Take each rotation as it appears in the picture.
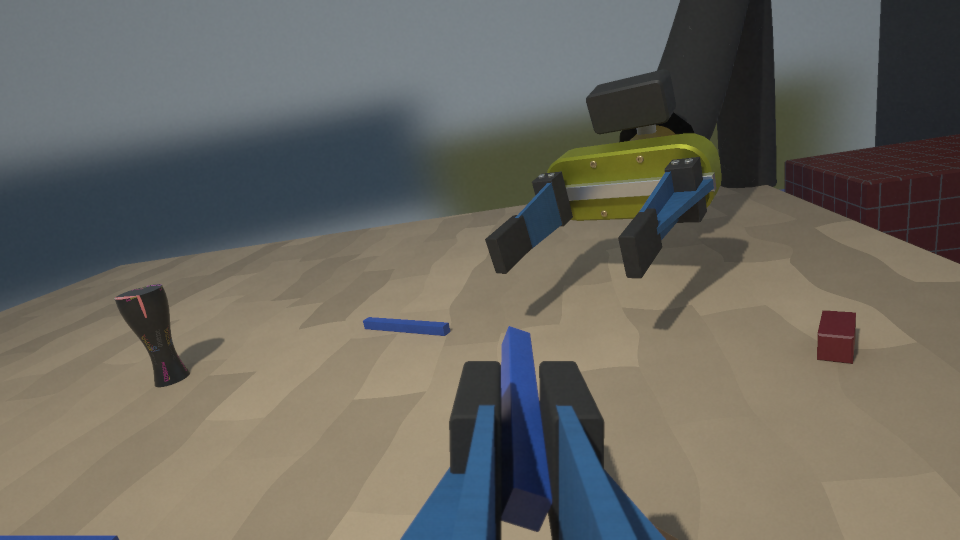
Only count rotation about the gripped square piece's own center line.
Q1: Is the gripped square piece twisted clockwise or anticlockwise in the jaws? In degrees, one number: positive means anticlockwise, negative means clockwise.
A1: -20

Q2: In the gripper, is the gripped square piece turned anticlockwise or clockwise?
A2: clockwise

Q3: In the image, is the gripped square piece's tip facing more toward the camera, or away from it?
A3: away
